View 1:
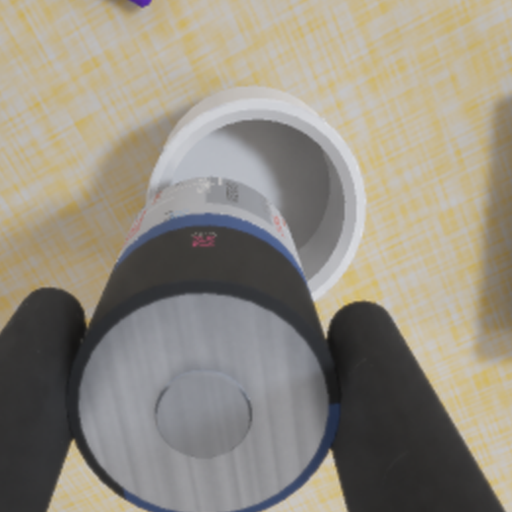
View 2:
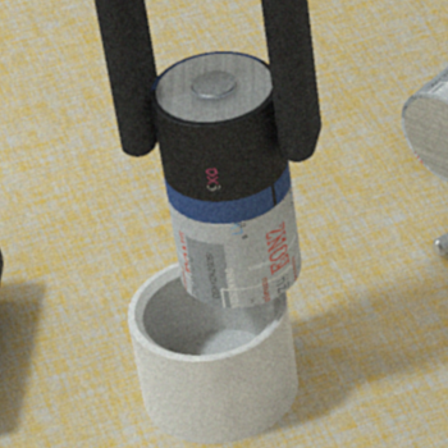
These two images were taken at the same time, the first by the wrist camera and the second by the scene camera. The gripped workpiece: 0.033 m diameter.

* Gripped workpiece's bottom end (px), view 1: (209, 263)
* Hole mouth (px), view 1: (255, 216)
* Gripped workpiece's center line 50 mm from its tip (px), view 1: (205, 373)
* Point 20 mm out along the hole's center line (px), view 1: (260, 243)
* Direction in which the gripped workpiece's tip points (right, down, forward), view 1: [0.00, -0.45, 0.89]
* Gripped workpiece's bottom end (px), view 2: (241, 269)
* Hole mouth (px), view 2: (207, 305)
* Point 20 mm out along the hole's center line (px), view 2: (198, 249)
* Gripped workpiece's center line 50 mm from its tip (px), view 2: (219, 121)
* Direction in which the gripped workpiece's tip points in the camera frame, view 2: [0.05, 0.77, 0.64]
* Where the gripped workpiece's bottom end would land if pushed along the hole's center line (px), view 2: (244, 288)
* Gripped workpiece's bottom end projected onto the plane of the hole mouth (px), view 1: (209, 253)
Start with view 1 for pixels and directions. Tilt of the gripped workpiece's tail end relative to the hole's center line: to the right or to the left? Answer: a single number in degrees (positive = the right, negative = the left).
0
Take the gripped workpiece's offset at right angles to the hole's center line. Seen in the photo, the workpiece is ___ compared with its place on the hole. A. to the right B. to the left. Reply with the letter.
B
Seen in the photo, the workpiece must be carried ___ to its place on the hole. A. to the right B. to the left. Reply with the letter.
A
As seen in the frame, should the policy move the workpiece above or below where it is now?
Above
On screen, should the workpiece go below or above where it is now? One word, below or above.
above
